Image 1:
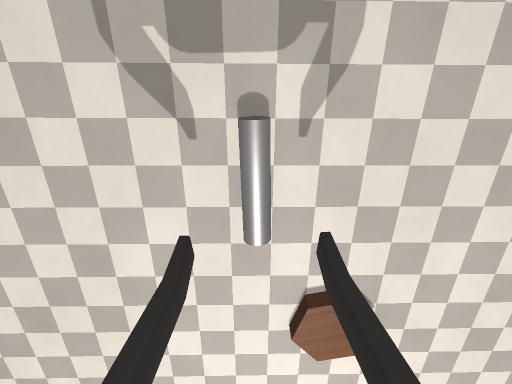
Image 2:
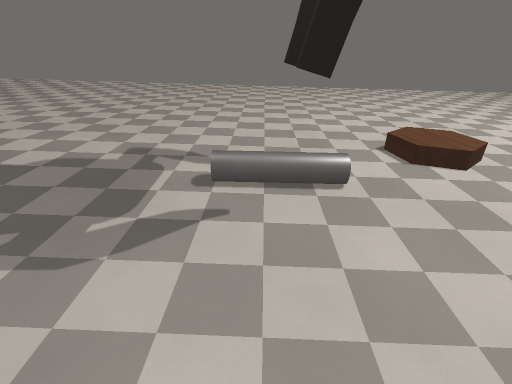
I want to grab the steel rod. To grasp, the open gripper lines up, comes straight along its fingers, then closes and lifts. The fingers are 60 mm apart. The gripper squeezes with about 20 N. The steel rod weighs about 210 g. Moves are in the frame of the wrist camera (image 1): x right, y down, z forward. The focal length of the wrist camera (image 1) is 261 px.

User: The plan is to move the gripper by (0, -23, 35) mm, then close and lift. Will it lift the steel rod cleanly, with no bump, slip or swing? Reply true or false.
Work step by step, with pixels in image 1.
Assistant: Open fingertips: (207, 197) and (305, 195)
Their height above the table: 28 mm
Way in: clear.
Between the pads: nothing. They close 6 mm short of it.
Answer: false

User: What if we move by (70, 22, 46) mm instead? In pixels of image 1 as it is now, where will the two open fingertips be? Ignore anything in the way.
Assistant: (316, 265) and (408, 263)

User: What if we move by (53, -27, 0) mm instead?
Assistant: (303, 189) and (428, 186)

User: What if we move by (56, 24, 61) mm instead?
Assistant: (291, 262) and (375, 259)

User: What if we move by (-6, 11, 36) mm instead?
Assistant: (197, 252) and (295, 250)

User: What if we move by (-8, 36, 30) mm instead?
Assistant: (190, 297) and (292, 295)

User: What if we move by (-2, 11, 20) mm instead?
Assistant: (197, 259) and (305, 256)

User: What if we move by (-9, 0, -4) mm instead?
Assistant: (171, 248) and (301, 245)
